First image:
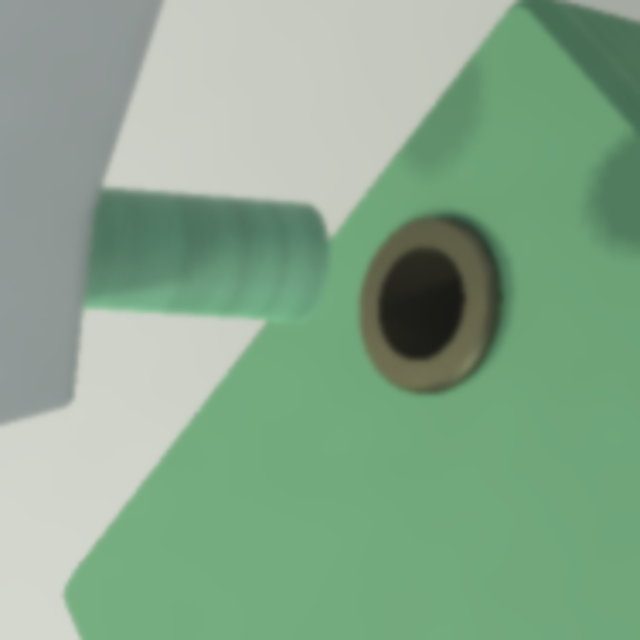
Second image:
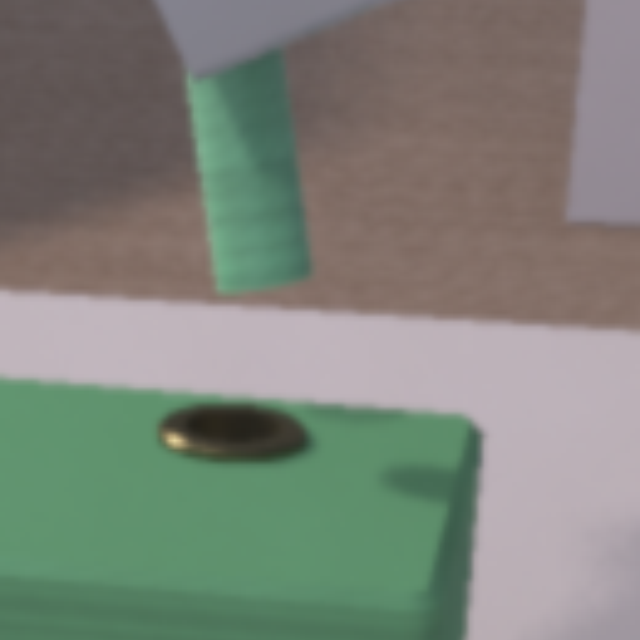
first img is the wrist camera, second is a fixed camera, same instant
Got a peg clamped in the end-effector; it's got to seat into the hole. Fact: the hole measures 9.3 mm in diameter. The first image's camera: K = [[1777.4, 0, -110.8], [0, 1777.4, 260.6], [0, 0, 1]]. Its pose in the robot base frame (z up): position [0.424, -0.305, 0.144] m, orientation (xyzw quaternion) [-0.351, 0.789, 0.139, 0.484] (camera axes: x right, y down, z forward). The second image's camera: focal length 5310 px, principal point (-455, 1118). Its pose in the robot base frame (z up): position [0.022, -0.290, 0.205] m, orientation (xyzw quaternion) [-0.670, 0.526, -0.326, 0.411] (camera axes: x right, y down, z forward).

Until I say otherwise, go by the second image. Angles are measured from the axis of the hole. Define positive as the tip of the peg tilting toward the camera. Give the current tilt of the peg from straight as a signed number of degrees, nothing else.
10
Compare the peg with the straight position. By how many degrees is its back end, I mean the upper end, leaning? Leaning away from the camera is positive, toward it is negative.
+10°
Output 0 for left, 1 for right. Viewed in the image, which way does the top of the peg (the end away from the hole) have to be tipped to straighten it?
1
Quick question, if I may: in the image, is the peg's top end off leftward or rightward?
It is off 12° leftward.
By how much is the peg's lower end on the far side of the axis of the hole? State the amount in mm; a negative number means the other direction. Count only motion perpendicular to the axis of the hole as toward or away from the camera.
-0.2
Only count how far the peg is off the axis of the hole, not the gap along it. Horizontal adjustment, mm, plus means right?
-2.2 mm
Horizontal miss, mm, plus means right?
2.2 mm
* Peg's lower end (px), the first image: (300, 262)
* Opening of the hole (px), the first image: (420, 303)
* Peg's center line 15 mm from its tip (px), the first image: (113, 249)
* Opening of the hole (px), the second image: (233, 426)
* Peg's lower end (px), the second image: (265, 282)
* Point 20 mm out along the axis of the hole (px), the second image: (246, 221)
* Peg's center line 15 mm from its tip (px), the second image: (243, 122)
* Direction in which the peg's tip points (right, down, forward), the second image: [0.17, 0.95, 0.26]
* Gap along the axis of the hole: 14.3 mm
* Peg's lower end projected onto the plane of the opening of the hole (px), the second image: (255, 427)
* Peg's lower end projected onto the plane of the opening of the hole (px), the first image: (436, 284)
